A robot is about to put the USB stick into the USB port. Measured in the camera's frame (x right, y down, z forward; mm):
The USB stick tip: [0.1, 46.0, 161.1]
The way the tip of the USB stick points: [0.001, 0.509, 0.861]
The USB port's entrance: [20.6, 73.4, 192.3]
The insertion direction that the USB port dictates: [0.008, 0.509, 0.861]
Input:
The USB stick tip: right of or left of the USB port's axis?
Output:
left
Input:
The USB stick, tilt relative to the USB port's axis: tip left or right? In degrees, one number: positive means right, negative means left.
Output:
-0.4
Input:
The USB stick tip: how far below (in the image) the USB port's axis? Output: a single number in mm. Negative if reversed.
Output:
-7.7
